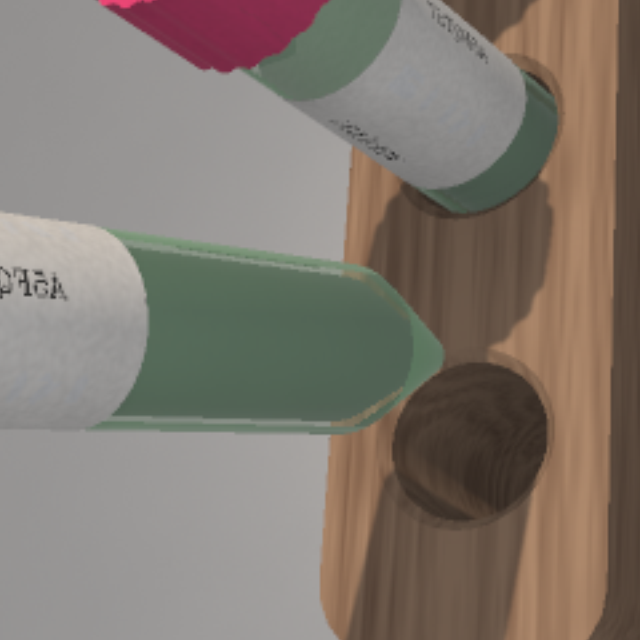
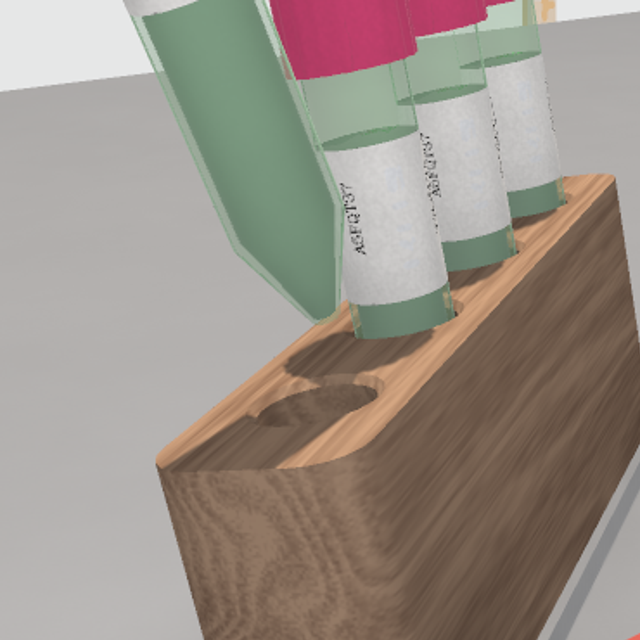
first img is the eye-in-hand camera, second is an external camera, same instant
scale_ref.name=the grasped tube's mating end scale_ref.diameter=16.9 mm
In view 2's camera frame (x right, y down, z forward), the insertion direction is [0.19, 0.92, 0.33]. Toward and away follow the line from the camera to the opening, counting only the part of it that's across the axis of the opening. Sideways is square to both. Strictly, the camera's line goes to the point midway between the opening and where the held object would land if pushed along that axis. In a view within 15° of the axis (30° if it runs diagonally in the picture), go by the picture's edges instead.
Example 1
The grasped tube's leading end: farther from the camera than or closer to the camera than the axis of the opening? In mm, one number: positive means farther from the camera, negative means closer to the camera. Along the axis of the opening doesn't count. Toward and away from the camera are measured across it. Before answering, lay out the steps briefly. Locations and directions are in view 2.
View 2: tip at [326, 317], opening at [315, 399]
View 1: tip at [426, 356], opening at [460, 437]
Let g be the gap along the axis, d the offset away from view 2's camera, and s the offset to the right in view 2
s ≈ 4.1 mm
In view 2 it looks 11.3 mm out along the axis: 0.95 g + 0.31 d = 11.3
In view 1 it looks -6.2 mm across the axis (down is positive): -0.57 d - 0.82 s = -6.2
Solving: g = 10.3 mm, d = 5.0 mm
Final answer: 5.0
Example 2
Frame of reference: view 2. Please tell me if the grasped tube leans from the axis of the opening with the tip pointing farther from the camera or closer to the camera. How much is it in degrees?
10 degrees farther
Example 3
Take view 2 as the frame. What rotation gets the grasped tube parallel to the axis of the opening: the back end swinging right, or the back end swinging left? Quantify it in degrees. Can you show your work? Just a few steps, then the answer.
Tip at [326, 317]
30 mm back along its center line: [249, 131]
If it were straight, that would be at [280, 113]
The difference has a component of 34.6 px left
At about 7.29 px/mm, that's 34.6 / 7.29 = 4.7 mm
Its back end leans asin(4.7 / 30) = 9° that way, so its tip points right
Final answer: 9 degrees right
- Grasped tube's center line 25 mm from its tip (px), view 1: [272, 343]
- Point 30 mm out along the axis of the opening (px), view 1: [301, 362]
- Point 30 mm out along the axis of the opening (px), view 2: [269, 197]
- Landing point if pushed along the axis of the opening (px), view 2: [340, 382]
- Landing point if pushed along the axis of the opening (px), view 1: [475, 382]
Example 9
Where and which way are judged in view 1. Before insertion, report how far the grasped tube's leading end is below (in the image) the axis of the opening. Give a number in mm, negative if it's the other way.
-6.1
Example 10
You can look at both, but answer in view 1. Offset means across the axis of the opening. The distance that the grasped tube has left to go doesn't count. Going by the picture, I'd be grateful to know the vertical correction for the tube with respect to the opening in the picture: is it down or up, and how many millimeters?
Down, 6.1 mm
